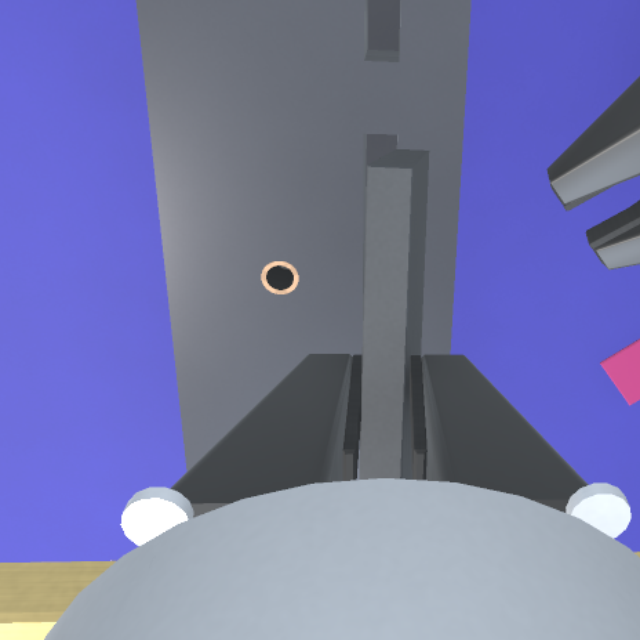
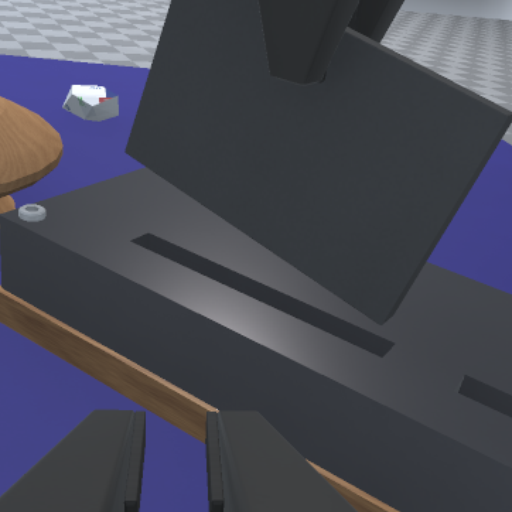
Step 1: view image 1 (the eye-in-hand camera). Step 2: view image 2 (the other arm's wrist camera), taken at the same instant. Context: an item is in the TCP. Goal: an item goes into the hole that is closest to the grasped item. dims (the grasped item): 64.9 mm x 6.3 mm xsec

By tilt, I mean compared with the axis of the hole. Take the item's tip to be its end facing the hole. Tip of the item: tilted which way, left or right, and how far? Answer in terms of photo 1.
5.9° to the right
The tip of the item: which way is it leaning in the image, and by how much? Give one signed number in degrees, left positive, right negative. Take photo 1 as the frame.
-5.9°
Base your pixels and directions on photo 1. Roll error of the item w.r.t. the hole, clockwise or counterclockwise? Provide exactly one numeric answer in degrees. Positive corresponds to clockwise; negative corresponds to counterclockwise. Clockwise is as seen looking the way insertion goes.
0.0
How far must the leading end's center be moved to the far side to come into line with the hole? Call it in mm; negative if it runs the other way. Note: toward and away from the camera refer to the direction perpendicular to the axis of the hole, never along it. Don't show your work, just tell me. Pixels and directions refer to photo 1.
1
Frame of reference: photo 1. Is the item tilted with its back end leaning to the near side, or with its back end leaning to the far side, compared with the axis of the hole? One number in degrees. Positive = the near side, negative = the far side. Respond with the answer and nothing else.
11.9
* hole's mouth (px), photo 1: (378, 279)
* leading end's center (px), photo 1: (407, 312)
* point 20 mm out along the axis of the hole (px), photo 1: (376, 323)
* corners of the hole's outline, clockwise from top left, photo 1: (363, 133), (397, 134), (391, 403), (362, 403)
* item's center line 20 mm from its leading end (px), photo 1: (397, 344)
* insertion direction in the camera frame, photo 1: [-0.07, -0.38, 0.92]
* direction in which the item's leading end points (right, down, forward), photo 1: [0.02, -0.17, 0.98]
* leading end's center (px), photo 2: (250, 229)
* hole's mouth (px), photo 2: (252, 288)
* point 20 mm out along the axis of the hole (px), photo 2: (267, 204)
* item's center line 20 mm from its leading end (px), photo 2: (290, 139)
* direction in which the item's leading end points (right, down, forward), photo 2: [-0.36, 0.79, 0.50]
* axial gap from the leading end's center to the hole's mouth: 16 mm
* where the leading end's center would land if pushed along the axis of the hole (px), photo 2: (239, 299)
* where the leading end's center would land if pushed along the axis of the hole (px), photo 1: (406, 277)
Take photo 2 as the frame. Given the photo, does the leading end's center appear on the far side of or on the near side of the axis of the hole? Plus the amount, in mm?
6 mm to the near side
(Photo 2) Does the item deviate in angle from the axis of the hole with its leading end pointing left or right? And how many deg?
13.2° left
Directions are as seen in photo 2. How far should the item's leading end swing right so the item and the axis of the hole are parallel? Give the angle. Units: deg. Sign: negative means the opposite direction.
13.2
